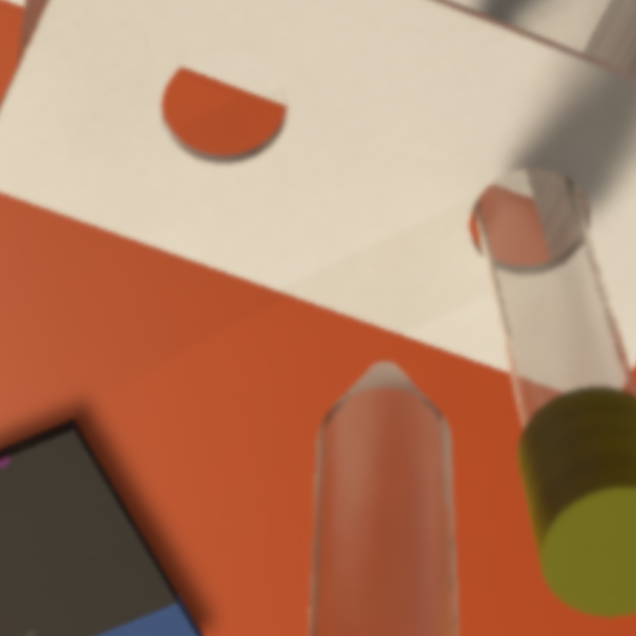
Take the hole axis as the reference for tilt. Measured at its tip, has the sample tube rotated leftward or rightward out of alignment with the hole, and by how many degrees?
Rightward, 5°
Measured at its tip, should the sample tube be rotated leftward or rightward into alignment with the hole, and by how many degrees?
Leftward, 5°
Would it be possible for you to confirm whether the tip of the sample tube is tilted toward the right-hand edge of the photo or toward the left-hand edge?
It is tilted toward the right-hand edge.
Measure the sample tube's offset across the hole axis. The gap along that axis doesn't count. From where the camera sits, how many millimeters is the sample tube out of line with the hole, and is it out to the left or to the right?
10 mm, to the right
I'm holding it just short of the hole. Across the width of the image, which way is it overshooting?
To the right.
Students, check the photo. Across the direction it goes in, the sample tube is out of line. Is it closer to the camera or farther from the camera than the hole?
Farther
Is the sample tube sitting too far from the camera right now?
Yes
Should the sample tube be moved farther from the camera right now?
No
